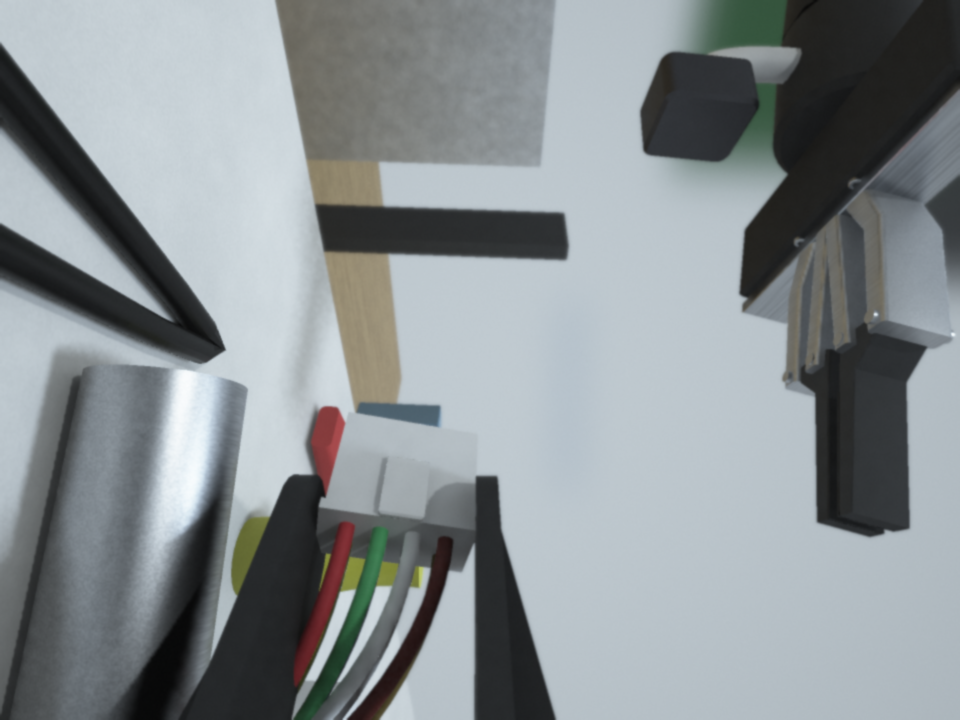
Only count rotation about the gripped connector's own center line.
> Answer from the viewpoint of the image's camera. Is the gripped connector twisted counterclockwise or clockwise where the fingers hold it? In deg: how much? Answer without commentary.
clockwise, 12°
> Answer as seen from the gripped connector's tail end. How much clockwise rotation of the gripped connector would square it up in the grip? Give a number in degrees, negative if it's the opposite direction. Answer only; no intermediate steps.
-12
